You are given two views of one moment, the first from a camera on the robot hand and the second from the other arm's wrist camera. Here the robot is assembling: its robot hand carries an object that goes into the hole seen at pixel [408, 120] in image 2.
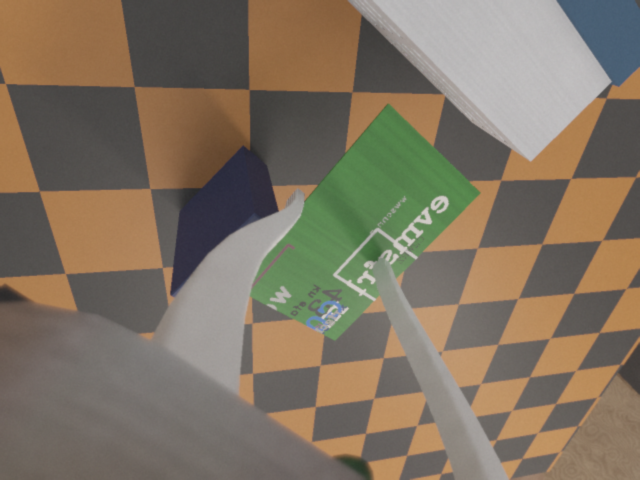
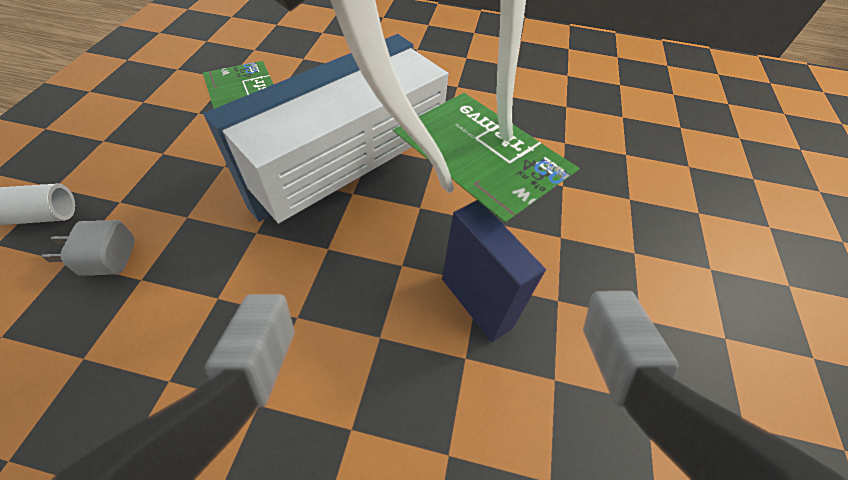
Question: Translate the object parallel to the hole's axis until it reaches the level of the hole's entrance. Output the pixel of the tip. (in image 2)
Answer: (408, 94)

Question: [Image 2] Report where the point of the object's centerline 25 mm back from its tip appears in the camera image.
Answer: (458, 131)

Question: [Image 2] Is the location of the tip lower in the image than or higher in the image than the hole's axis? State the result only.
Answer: Higher

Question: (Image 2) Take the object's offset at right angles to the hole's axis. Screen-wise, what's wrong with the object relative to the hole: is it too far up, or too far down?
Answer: It's too far up on the screen.

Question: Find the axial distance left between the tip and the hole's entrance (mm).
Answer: 18.8

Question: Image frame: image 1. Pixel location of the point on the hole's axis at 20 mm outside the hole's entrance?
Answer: (415, 135)

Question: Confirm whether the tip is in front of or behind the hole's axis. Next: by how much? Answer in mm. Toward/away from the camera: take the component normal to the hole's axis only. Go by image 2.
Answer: 14.2 mm in front

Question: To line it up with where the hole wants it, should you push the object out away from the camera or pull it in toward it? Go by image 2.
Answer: Push out

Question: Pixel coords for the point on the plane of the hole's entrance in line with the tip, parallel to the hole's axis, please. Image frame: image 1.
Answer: (477, 108)

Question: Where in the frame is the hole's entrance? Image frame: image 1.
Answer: (452, 93)

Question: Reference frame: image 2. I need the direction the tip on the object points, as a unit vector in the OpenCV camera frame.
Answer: [-0.64, -0.62, 0.47]

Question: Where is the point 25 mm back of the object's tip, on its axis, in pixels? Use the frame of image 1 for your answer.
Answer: (390, 204)

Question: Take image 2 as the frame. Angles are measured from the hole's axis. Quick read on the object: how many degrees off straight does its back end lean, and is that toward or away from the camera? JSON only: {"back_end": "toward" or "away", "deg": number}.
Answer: {"back_end": "toward", "deg": 4}

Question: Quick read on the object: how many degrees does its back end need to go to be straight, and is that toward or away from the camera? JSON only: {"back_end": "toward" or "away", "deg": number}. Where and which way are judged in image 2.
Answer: {"back_end": "away", "deg": 4}

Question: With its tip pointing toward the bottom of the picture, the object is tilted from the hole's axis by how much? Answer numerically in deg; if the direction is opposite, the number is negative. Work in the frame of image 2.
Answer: 0

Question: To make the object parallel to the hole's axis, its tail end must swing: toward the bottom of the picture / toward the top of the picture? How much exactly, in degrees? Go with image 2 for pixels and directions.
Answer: 0°

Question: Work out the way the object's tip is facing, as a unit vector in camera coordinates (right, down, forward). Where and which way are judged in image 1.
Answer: [0.64, -0.72, -0.26]

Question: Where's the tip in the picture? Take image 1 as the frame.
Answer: (438, 151)

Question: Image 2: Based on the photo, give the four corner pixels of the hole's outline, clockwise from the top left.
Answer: (374, 137), (438, 103), (438, 105), (374, 139)

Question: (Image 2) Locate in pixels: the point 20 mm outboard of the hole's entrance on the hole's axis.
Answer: (429, 137)

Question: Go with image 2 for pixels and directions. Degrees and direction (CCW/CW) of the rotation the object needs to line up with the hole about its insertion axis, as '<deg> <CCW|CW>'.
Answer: 2 CW

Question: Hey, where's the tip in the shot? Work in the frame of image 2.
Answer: (429, 110)

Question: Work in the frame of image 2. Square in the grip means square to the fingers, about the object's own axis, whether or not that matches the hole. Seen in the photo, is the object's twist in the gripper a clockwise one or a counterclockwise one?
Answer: It's a clockwise twist.

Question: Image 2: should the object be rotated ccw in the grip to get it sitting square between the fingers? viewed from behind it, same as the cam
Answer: yes
